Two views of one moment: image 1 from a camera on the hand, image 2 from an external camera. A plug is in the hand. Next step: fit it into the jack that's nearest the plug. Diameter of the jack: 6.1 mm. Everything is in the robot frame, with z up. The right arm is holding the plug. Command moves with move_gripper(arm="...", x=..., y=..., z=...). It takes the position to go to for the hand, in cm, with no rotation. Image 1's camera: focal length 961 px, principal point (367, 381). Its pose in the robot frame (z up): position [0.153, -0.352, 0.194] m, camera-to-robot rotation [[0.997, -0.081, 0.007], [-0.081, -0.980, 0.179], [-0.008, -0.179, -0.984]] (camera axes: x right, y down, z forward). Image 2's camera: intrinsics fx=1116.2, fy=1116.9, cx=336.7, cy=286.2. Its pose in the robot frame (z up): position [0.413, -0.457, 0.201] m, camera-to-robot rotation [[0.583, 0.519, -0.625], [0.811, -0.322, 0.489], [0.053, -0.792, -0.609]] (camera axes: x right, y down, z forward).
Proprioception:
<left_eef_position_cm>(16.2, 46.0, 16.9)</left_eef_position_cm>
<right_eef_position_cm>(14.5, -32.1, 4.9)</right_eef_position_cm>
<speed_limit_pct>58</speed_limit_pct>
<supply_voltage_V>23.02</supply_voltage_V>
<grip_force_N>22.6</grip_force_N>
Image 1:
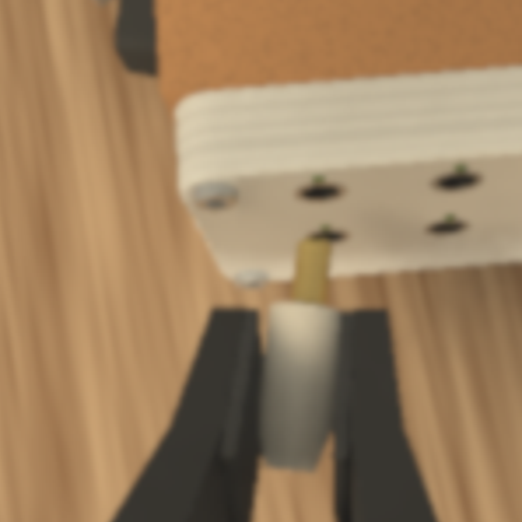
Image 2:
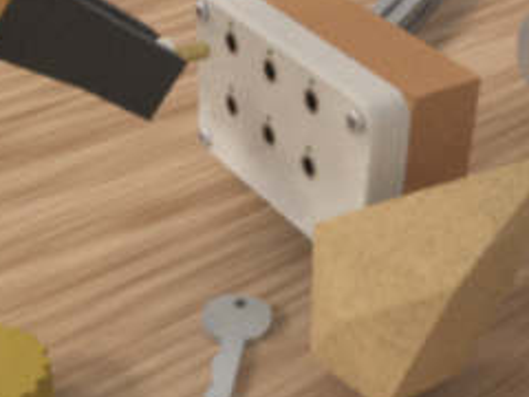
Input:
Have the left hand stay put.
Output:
move_gripper(arm="left", x=16.2, y=46.0, z=16.9)
